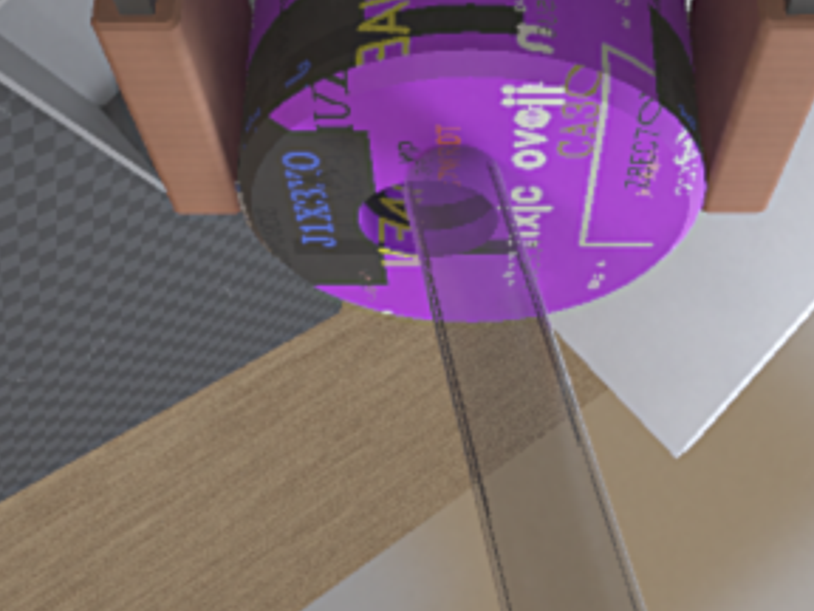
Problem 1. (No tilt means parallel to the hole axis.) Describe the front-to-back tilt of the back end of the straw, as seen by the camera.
Leaning toward the camera
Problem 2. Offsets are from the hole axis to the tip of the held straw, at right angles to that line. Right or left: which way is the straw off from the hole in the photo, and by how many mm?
Right, 2.4 mm
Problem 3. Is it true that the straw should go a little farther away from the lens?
Yes
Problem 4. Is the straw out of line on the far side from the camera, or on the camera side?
On the camera side, 8.9 mm.
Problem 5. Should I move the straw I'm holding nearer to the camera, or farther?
I should move it farther.
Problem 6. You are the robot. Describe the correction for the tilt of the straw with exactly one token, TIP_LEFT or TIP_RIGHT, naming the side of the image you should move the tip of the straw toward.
TIP_RIGHT
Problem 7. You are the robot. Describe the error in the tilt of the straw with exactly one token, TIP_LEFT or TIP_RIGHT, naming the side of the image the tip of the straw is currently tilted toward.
TIP_LEFT
